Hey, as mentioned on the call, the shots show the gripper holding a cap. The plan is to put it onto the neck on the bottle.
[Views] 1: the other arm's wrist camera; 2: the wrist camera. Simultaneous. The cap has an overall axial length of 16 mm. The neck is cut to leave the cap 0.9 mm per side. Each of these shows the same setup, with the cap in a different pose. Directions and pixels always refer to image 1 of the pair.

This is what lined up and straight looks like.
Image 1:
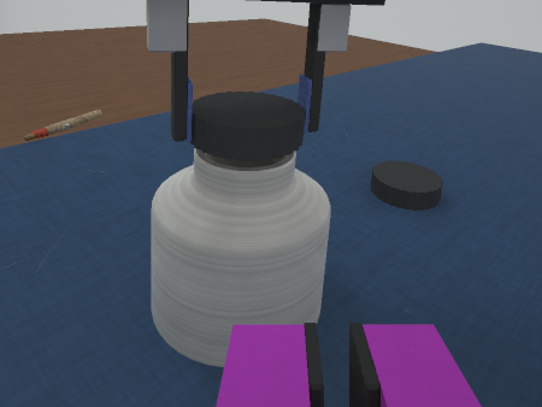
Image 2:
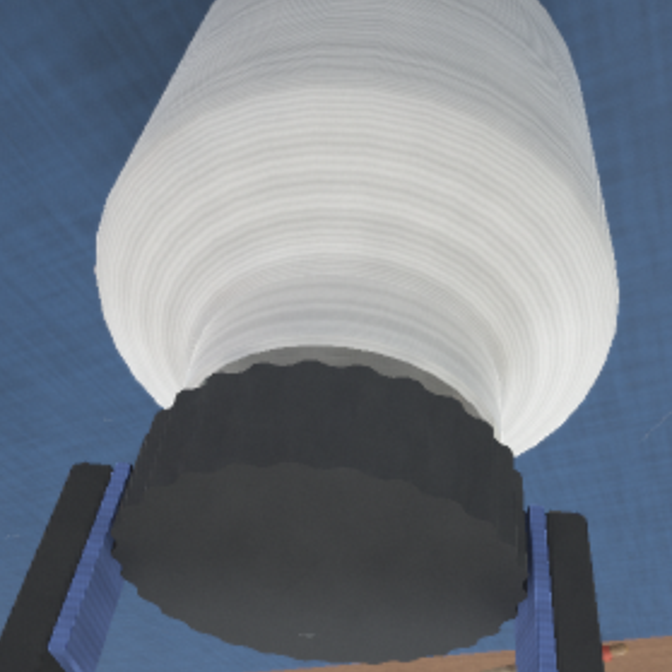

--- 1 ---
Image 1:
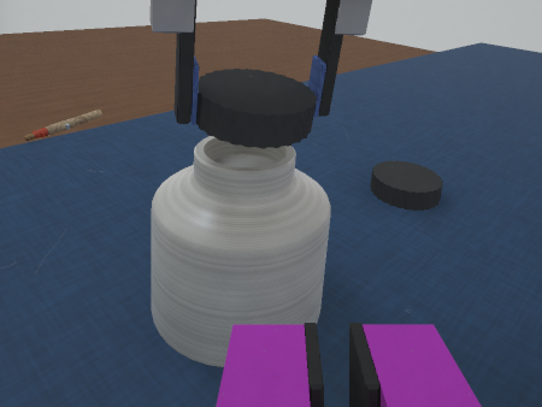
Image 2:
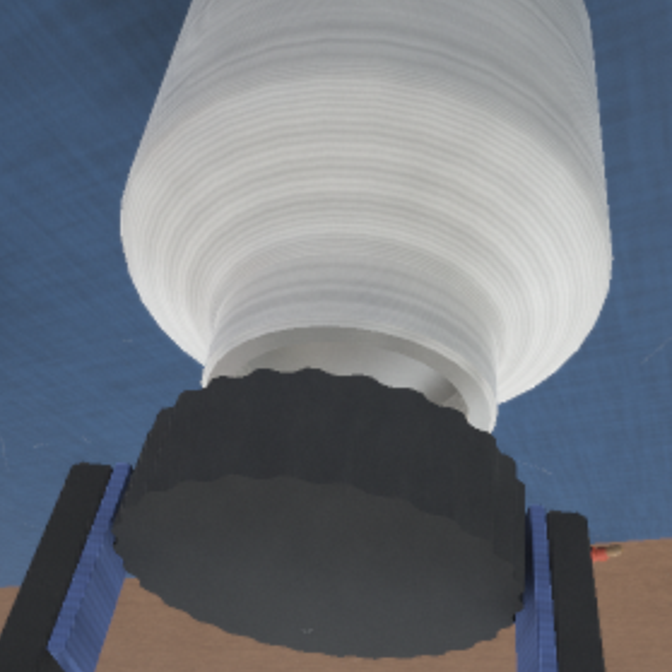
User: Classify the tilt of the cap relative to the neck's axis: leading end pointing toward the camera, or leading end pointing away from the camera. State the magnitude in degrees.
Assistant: away, 5 deg
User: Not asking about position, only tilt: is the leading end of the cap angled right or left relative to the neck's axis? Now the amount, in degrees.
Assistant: left, 4 deg
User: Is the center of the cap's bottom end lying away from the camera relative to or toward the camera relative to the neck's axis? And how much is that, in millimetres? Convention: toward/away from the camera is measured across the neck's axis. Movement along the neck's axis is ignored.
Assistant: toward, 8.3 mm
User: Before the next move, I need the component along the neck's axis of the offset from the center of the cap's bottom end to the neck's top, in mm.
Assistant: 19.6 mm
